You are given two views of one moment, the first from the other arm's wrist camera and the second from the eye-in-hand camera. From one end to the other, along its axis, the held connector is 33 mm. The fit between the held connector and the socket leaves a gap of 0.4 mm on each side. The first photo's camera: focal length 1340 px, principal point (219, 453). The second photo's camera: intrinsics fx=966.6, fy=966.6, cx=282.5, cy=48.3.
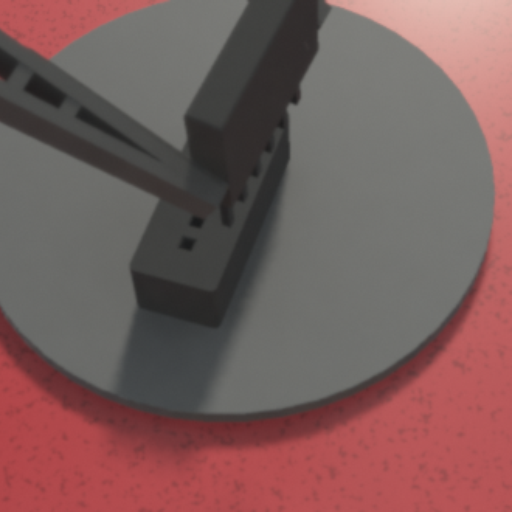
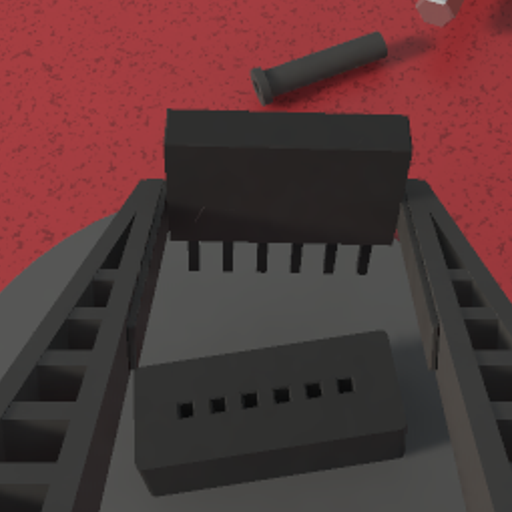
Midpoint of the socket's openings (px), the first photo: (211, 188)
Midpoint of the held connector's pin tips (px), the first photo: (262, 160)
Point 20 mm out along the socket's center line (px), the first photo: (204, 114)
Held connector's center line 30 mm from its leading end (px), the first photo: (252, 48)
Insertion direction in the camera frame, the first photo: [0.06, 0.45, 0.89]
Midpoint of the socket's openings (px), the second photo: (266, 397)
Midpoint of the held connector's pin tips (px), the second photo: (278, 268)
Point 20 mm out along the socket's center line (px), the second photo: (253, 339)
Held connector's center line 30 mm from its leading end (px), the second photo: (287, 143)
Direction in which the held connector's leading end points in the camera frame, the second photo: [-0.04, 0.70, 0.71]
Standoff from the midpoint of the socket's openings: 17.9 mm
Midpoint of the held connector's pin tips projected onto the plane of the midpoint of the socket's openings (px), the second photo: (286, 323)
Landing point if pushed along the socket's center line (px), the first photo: (265, 225)

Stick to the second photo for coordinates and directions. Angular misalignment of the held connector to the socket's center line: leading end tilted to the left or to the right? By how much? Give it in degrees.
Left, 7°

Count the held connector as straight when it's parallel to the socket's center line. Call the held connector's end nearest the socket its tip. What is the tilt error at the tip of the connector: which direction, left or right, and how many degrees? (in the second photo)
Left, 7°

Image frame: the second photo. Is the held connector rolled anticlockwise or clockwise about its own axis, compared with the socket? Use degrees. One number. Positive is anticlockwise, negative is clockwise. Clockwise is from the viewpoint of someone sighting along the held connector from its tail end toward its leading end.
-7

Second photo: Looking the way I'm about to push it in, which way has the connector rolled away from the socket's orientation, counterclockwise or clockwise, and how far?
Clockwise, 7°.

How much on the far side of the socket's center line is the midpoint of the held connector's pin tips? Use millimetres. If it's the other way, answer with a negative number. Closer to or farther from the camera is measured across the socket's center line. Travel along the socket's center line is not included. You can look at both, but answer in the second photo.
+11.7

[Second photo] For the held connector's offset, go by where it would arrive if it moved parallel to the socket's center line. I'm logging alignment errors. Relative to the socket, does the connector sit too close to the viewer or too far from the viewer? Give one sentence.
It sits too far from the viewer.

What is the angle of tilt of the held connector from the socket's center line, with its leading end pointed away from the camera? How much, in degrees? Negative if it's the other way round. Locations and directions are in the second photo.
-1

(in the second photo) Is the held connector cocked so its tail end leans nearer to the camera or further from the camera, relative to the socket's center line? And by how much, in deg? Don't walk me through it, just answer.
Further, 1°

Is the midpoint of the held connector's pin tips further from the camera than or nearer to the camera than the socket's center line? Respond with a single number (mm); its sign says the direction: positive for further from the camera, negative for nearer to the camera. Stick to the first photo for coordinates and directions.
-9.0

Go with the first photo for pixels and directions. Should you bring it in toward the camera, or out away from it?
Out away from it

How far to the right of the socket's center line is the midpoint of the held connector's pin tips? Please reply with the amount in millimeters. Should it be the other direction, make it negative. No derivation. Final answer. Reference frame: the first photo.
+9.1

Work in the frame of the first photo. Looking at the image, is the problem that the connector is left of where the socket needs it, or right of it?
It's right of it.
